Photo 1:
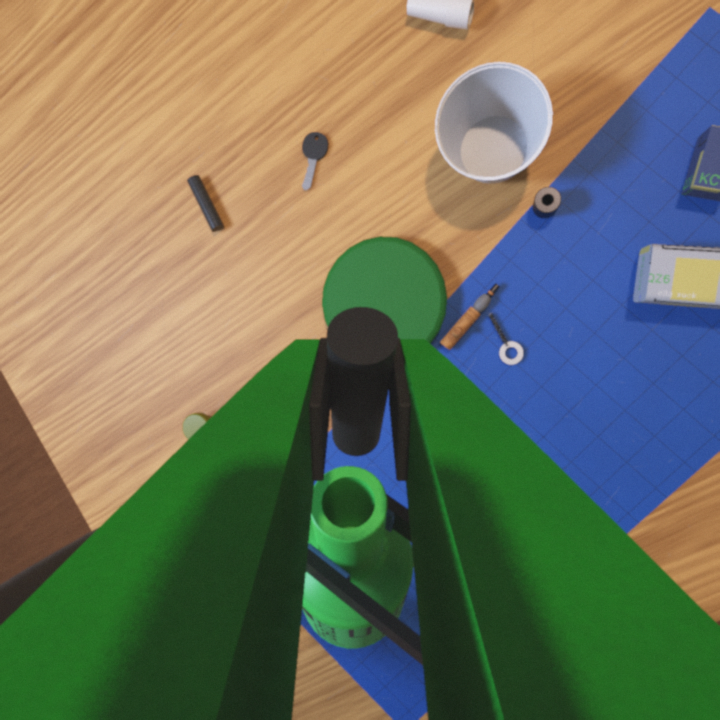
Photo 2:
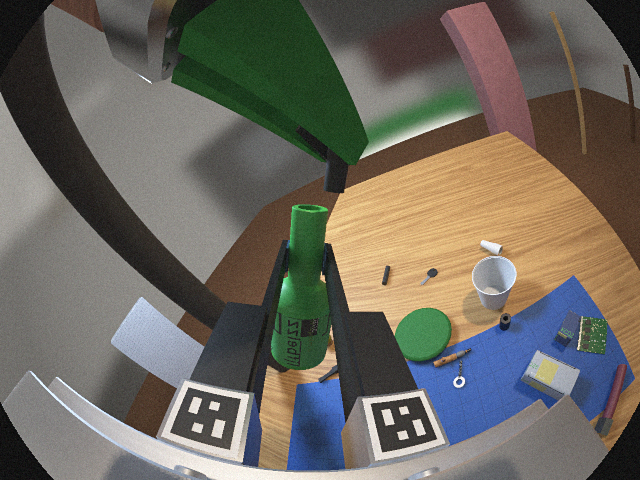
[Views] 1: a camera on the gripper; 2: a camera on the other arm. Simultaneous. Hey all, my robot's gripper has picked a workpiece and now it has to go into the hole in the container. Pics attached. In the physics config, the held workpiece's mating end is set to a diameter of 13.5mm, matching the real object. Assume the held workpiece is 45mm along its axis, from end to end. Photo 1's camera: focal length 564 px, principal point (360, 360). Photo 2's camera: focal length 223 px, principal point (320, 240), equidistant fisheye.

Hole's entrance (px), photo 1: (348, 502)
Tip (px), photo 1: (356, 434)
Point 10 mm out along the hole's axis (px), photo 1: (347, 488)
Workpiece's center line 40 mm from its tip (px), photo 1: (361, 348)
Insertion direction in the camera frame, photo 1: [0.00, 0.55, 0.83]
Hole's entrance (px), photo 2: (310, 207)
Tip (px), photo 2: (333, 191)
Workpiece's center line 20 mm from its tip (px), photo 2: (338, 158)
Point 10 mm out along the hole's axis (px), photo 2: (311, 190)
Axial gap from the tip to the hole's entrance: 0.0101 m
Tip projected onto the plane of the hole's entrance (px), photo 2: (331, 207)
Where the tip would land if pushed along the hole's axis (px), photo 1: (356, 450)
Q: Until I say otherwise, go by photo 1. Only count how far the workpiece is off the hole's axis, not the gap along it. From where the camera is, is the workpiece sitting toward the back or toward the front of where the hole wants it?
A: back
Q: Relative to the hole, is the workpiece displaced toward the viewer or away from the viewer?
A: Away from the viewer
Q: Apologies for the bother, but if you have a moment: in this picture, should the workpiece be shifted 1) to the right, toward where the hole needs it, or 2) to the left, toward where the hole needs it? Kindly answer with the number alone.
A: 2
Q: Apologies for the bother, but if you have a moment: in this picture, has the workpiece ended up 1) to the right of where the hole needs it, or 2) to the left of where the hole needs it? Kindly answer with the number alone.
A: 1
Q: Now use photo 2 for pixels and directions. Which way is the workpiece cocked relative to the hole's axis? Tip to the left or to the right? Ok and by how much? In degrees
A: Left, 1°
